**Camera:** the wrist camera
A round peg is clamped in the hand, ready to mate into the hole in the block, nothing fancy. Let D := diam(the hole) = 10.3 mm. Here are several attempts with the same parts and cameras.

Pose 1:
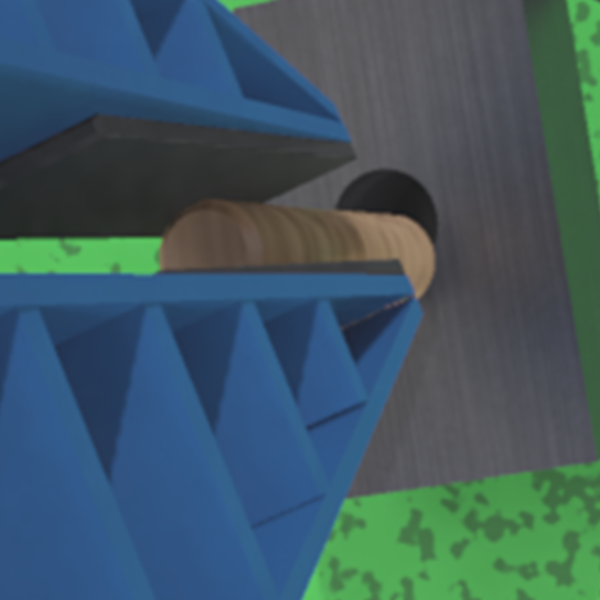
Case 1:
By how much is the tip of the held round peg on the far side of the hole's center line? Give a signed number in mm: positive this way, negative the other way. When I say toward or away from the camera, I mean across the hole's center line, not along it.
-2

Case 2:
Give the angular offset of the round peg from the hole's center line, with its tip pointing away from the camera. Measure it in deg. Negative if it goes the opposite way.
-2

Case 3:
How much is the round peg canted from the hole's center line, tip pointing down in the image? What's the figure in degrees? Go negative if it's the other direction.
2

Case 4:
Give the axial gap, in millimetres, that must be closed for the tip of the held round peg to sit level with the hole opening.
4 mm

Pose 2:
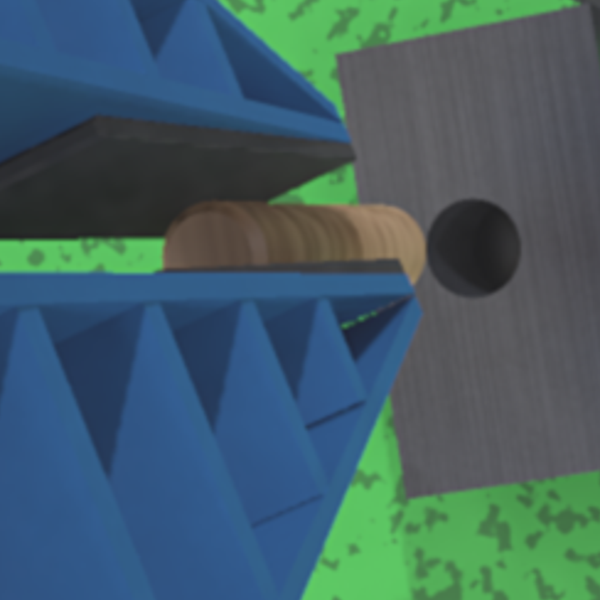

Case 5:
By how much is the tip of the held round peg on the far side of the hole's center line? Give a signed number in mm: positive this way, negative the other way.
0

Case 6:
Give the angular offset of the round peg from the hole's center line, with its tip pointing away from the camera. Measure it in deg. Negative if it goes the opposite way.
0

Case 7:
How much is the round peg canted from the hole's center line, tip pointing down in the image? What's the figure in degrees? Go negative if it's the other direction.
0

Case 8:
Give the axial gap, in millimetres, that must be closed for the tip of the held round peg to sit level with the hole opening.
23 mm

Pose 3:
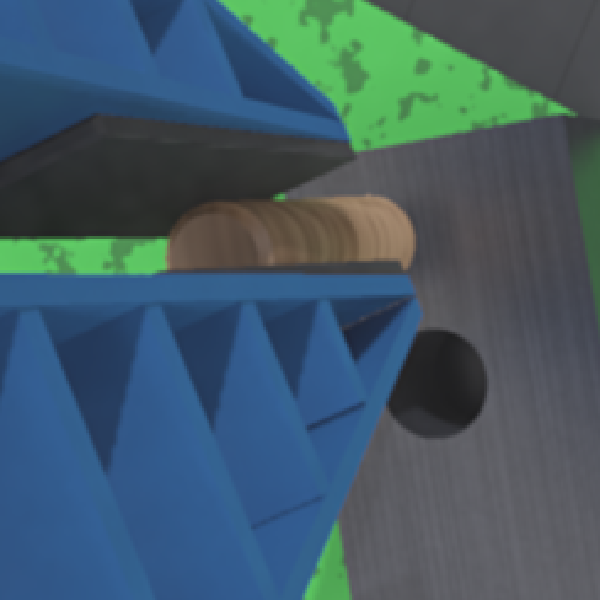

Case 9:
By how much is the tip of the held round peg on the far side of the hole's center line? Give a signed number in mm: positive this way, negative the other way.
2

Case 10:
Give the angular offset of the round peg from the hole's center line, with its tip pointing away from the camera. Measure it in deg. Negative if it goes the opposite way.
2

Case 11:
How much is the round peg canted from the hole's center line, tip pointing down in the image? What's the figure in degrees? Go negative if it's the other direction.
-1

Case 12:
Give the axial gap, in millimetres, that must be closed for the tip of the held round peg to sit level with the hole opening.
5 mm

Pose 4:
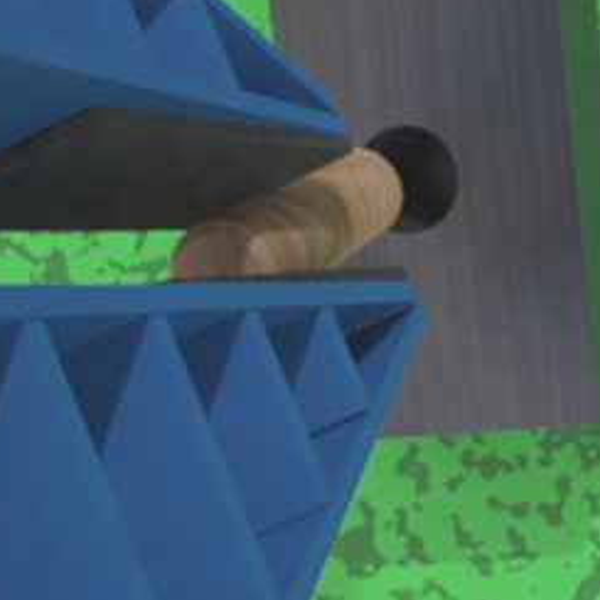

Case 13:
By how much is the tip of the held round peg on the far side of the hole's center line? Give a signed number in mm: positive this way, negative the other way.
2

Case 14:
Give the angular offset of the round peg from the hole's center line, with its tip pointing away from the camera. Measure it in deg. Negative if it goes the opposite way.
2

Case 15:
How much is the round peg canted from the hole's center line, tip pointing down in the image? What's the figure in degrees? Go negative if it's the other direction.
-8

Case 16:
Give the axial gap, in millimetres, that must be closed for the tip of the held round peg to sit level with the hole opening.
8 mm
